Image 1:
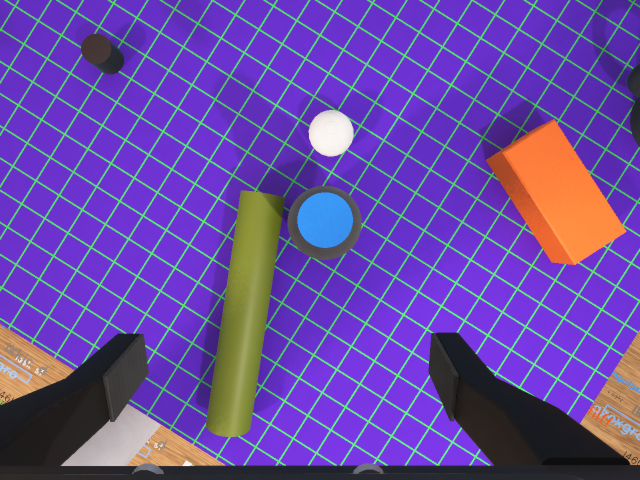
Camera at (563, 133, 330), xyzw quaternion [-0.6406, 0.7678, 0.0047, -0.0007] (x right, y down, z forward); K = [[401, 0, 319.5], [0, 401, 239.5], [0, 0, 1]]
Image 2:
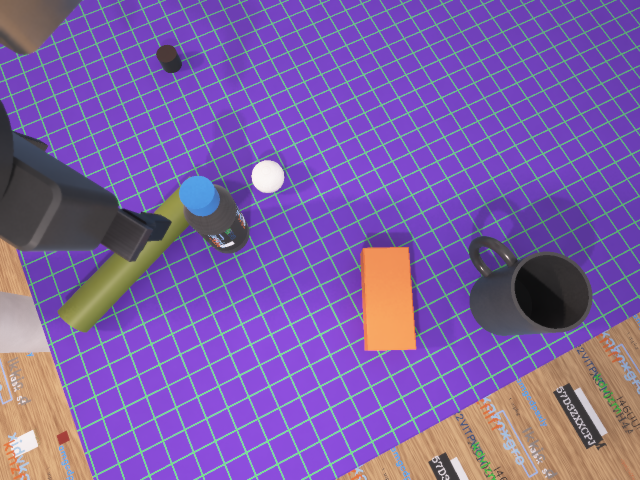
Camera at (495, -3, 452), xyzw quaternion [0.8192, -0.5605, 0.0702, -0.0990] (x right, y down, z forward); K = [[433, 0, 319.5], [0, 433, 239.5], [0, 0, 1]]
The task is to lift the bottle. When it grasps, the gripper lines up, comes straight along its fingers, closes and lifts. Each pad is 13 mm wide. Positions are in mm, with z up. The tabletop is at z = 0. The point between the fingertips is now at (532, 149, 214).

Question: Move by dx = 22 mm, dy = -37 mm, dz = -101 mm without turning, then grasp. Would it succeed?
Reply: No
